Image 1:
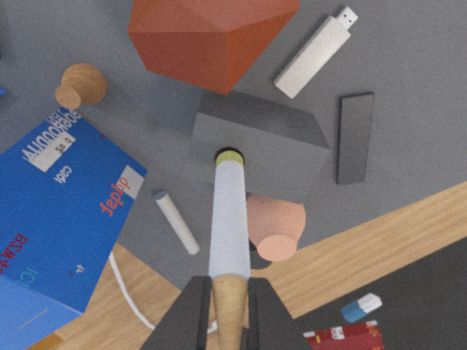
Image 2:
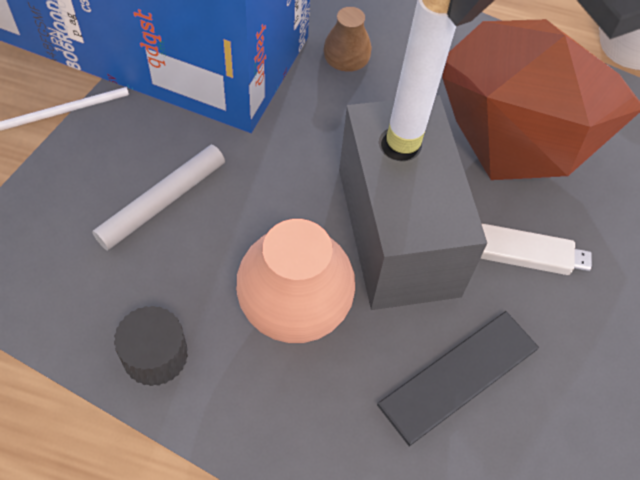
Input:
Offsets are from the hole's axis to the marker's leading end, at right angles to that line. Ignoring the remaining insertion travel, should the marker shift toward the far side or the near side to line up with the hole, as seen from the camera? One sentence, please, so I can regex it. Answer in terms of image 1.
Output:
It should shift toward the far side.
